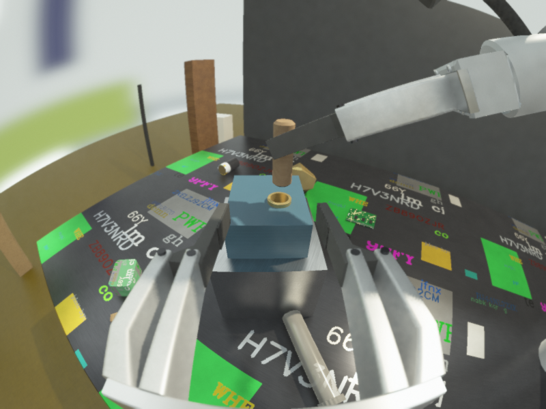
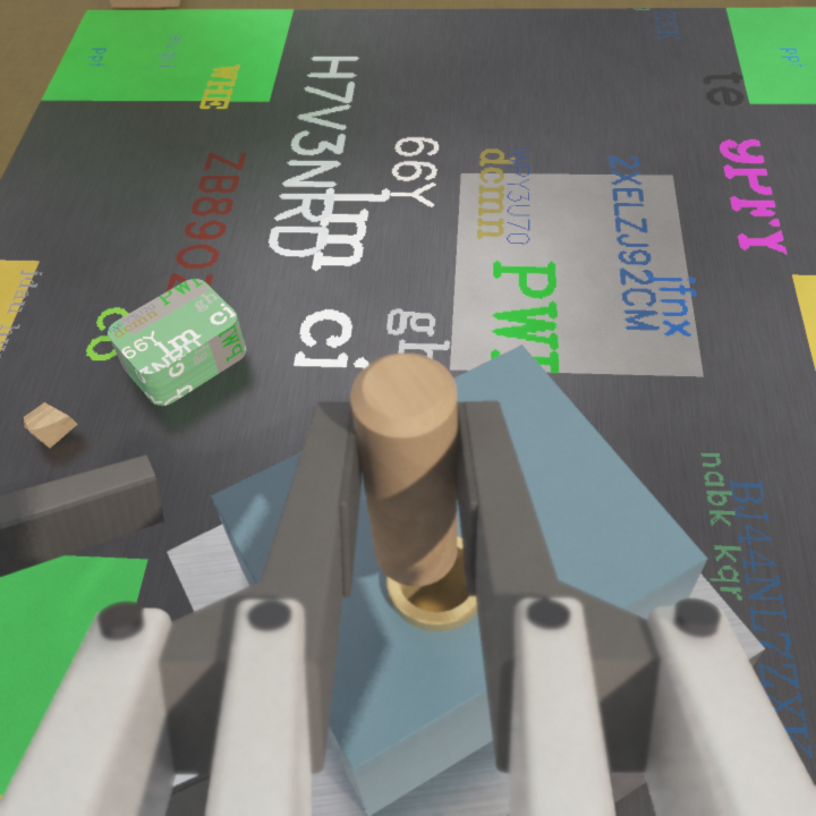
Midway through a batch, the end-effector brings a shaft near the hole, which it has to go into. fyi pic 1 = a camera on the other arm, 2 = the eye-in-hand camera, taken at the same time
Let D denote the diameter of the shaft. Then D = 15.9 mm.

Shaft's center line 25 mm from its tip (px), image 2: (410, 485)
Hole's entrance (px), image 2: (436, 575)
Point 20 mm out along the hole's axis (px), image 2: (434, 529)

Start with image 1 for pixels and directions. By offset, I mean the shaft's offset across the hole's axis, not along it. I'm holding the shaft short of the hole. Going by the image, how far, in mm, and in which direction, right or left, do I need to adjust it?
1 mm, left

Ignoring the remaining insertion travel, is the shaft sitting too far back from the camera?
No.

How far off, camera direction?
5 mm too close to the camera.
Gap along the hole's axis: 17 mm
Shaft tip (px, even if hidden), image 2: (416, 553)
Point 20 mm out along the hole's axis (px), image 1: (280, 177)
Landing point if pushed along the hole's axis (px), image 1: (281, 200)
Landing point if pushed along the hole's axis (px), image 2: (419, 590)
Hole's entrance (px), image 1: (279, 197)
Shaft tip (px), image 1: (281, 183)
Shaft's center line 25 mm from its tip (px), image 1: (283, 155)

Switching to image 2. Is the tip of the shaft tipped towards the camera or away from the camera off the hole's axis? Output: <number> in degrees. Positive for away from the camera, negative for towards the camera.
0

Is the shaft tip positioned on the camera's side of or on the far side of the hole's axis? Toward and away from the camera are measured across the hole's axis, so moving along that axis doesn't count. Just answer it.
Camera's side

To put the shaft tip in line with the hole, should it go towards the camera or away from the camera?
Away
